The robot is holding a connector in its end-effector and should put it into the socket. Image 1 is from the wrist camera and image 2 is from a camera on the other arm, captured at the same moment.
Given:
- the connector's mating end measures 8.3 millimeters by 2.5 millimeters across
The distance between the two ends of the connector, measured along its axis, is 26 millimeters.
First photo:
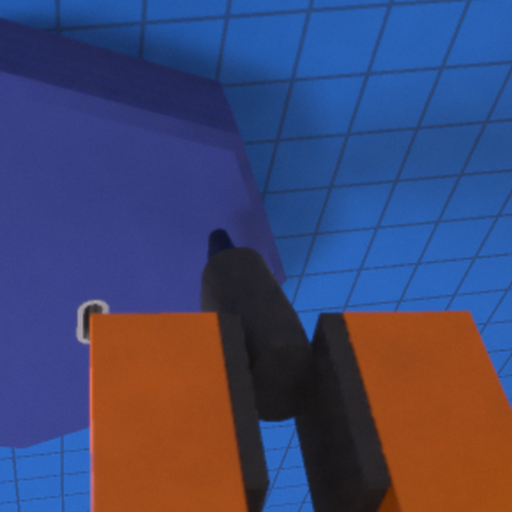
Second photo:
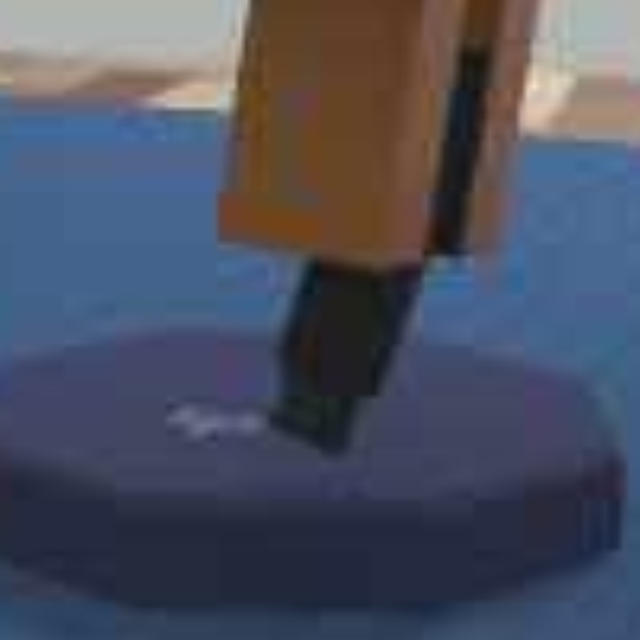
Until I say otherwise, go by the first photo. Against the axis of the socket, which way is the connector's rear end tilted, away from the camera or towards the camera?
towards
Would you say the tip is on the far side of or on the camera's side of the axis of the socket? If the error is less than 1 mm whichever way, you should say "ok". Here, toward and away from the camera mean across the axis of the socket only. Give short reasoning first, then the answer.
The first photo: tip at (216, 256), socket at (92, 322)
The second photo: tip at (305, 438), socket at (215, 422)
Let g be the gap along the axis, d the offset away from the first photo's camera, and s the offset to the right in the first photo
s ≈ 18.2 mm
In the first photo it looks -5.3 mm out along the axis: 0.8 g + 0.59 d - 0.05 s = -5.3
In the second photo it looks 9.0 mm across the axis (right is positive): -0.98 d - 0.19 s = 9.0
Solving: g = 3.9 mm, d = -12.7 mm
Final answer: camera's side
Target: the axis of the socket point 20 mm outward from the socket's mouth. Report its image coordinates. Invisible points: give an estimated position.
(115, 444)
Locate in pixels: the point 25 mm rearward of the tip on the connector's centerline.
(279, 378)
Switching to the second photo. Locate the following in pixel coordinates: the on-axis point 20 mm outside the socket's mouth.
(217, 242)
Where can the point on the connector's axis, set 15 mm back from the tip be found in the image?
(352, 304)
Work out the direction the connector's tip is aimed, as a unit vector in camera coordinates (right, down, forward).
[-0.31, 0.90, 0.30]
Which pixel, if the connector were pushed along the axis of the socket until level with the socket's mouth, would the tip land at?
(304, 477)
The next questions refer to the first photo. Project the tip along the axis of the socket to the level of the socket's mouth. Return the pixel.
(209, 233)
